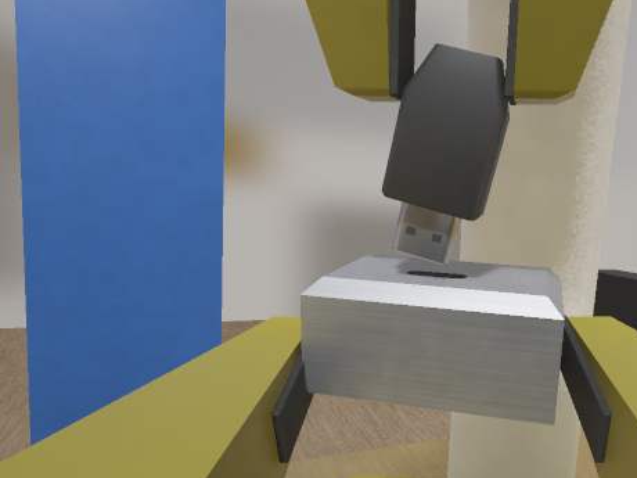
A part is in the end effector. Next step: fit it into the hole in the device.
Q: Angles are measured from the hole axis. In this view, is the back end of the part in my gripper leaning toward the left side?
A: No
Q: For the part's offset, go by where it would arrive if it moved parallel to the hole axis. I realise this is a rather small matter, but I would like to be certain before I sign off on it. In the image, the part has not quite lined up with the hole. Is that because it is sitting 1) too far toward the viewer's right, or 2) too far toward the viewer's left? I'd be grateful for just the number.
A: 2
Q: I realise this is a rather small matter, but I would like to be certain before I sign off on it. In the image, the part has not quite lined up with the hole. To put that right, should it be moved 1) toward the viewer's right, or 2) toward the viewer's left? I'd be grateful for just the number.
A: 1
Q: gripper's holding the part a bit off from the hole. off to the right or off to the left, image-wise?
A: to the left
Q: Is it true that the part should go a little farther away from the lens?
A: Yes
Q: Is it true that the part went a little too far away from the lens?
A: No
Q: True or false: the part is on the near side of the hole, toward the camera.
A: True
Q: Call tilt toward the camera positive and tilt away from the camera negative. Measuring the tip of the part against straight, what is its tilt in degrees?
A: -2.9°
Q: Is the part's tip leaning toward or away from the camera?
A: It's leaning away from the camera.
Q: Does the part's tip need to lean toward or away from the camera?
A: It needs to lean toward the camera.
